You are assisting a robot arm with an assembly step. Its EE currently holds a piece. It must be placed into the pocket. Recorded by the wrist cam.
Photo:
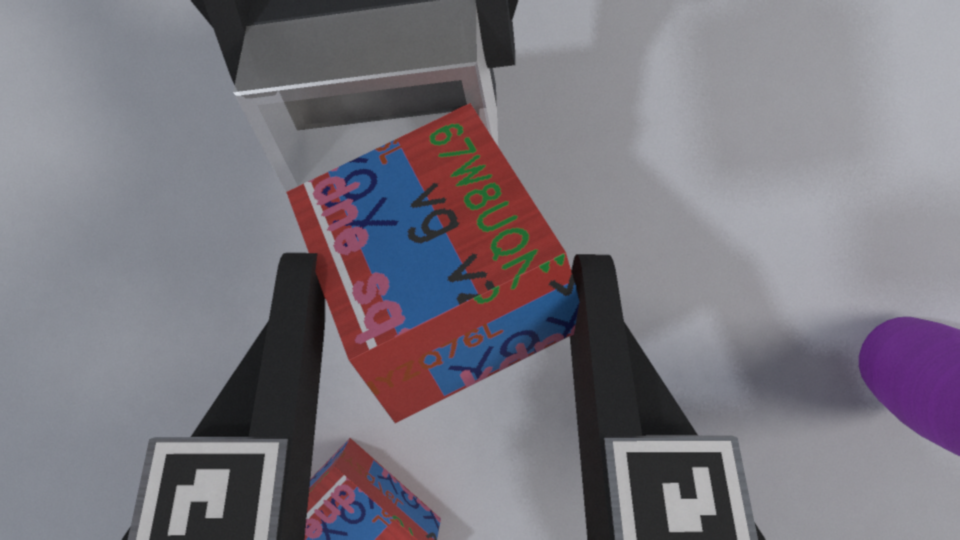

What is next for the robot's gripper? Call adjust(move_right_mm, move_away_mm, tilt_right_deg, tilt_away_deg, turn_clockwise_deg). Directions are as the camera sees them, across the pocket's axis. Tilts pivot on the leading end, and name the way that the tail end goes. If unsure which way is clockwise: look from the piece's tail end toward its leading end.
adjust(-4.5, -3.5, -20, 10, 5)

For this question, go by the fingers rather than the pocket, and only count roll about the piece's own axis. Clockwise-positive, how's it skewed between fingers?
-17°

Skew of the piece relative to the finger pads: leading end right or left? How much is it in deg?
21 degrees left

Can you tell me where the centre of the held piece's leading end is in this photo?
(397, 186)

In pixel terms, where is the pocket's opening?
(373, 136)

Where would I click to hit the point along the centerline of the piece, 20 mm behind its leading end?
(438, 268)

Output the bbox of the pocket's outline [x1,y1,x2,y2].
[257, 79, 480, 186]

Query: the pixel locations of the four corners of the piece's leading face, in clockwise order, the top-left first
(285, 191), (470, 102), (497, 182), (332, 263)

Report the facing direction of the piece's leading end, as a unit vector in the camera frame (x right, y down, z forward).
[-0.37, -0.69, 0.62]

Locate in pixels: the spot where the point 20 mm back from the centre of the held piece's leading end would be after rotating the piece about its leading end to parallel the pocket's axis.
(393, 285)

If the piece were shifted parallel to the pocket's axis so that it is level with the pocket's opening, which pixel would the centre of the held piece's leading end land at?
(399, 152)
